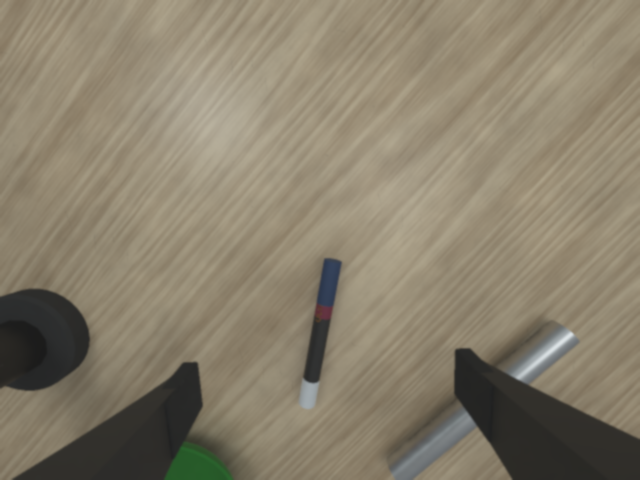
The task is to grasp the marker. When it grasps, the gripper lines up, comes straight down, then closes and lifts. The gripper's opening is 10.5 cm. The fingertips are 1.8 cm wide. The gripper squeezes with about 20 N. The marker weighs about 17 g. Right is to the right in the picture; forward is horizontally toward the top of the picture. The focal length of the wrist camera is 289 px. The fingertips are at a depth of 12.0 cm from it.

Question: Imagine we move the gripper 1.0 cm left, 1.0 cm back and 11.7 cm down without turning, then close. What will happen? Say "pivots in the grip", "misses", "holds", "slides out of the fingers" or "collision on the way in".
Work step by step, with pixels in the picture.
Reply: Open fingertips: (246, 304) and (374, 298)
Their height above the table: 3.0 cm
Way in: clear.
Between the pads: nothing. They close 1.4 cm short of it.
Answer: misses

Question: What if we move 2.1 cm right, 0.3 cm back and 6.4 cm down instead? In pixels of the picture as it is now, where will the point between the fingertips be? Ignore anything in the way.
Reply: (357, 320)
